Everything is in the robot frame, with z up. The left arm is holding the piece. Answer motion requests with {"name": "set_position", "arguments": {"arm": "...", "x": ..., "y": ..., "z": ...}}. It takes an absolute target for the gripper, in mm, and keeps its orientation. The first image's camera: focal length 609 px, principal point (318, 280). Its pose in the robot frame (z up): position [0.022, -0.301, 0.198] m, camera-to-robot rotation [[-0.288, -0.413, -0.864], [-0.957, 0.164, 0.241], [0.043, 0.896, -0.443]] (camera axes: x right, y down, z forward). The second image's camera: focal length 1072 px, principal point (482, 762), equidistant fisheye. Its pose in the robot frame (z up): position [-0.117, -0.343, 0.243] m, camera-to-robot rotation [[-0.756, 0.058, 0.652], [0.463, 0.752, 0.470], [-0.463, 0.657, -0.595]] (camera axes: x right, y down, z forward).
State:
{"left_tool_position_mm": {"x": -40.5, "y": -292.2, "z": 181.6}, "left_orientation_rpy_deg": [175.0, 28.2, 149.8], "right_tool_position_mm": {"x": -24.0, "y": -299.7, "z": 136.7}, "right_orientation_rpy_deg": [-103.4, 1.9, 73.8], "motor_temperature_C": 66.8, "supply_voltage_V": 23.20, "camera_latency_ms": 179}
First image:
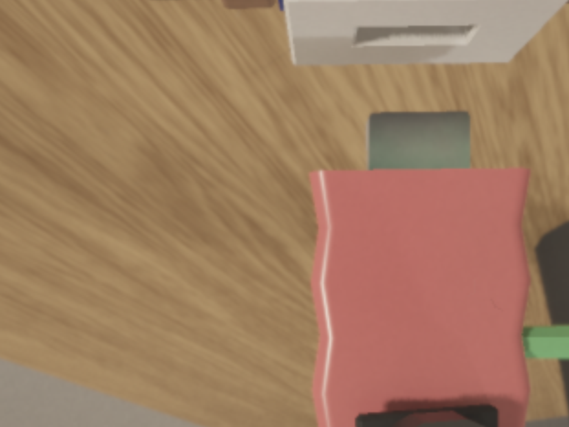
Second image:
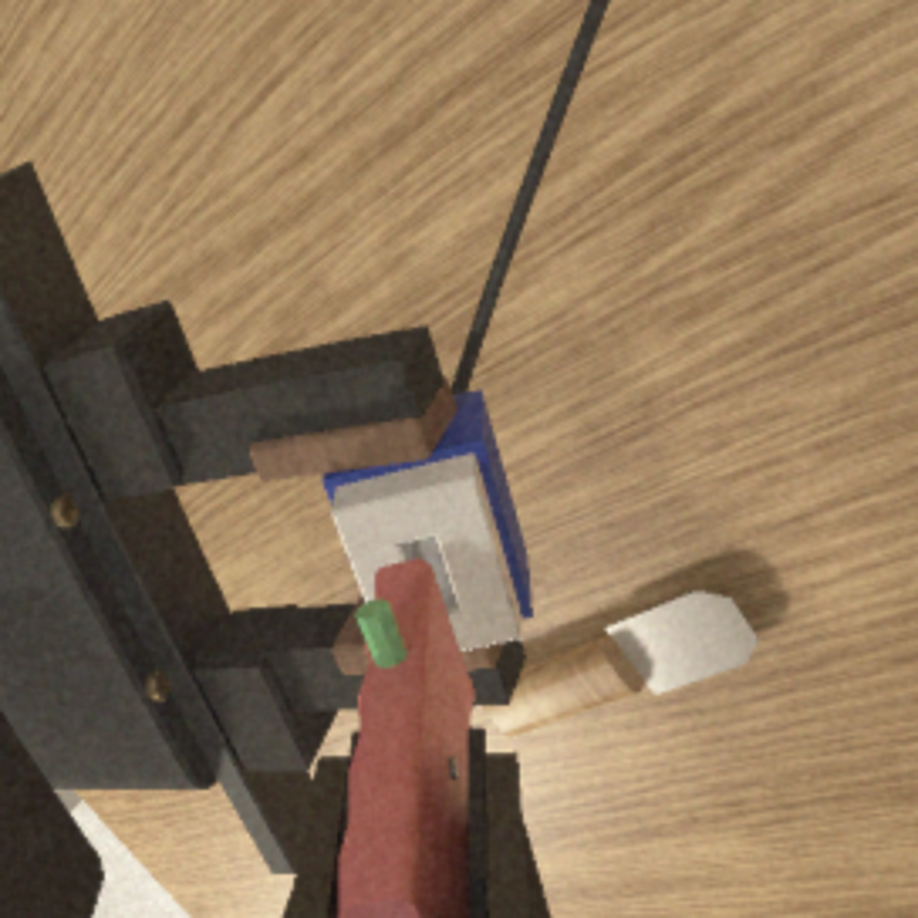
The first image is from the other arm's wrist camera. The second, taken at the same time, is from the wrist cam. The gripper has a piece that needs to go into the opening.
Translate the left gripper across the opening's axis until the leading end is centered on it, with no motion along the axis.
{"name": "set_position", "arguments": {"arm": "left", "x": -40.4, "y": -291.9, "z": 181.6}}

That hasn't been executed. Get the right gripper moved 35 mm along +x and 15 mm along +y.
{"name": "set_position", "arguments": {"arm": "right", "x": 11.0, "y": -284.7, "z": 136.7}}

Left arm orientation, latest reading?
[175.0, 28.2, 149.8]
